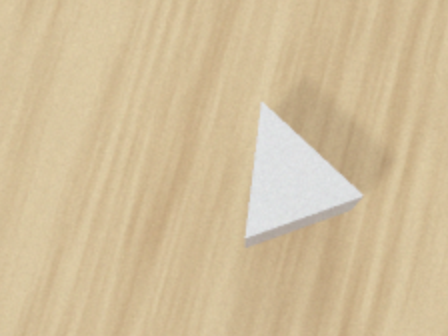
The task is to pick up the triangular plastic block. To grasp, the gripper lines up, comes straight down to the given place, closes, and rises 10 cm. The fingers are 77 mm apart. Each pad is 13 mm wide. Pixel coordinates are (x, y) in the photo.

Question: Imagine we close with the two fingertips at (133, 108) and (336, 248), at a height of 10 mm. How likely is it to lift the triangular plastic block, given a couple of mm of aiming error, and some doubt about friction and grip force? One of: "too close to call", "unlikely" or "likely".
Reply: too close to call
